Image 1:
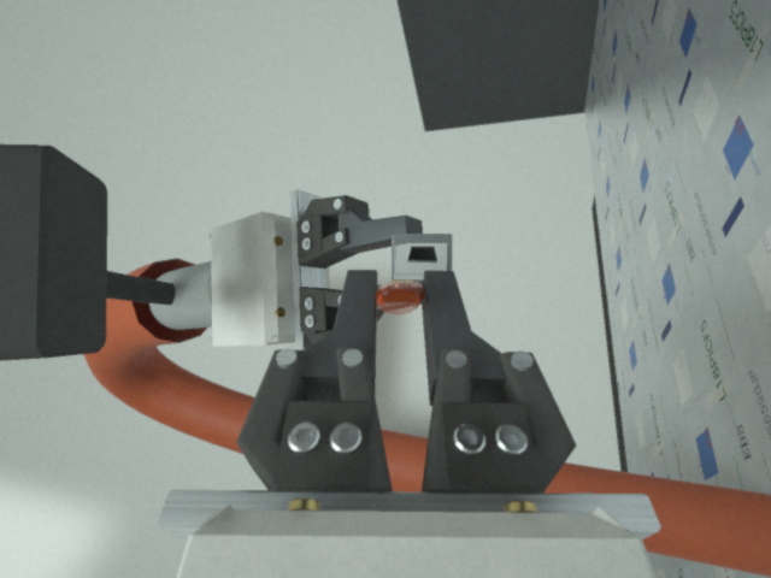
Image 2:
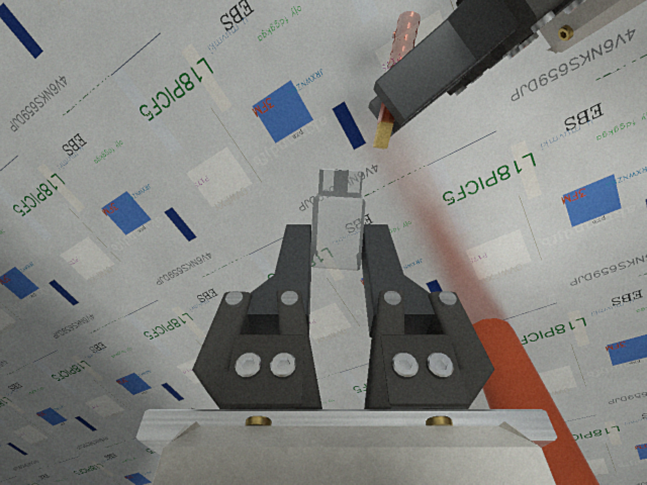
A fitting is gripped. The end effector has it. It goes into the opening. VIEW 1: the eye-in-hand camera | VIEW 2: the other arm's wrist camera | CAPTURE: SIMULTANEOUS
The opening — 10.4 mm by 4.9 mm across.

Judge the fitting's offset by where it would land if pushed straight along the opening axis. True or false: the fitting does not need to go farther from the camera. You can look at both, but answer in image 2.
False

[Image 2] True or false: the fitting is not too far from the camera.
True

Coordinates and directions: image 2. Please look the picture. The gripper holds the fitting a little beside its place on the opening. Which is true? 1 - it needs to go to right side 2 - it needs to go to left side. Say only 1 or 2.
2

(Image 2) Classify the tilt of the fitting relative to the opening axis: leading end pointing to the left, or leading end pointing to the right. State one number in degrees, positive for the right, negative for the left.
-8
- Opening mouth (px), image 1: (422, 253)
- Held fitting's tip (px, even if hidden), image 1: (402, 286)
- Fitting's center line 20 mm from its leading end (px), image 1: (400, 293)
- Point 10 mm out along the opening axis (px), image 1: (423, 249)
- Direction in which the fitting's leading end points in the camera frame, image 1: [0.06, -0.10, 0.99]
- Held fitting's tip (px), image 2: (379, 147)
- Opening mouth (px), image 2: (341, 169)
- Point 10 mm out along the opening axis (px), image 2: (343, 140)
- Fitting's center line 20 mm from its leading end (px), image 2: (394, 81)
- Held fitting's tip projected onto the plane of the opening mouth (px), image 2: (377, 172)
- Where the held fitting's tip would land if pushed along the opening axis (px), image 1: (402, 287)
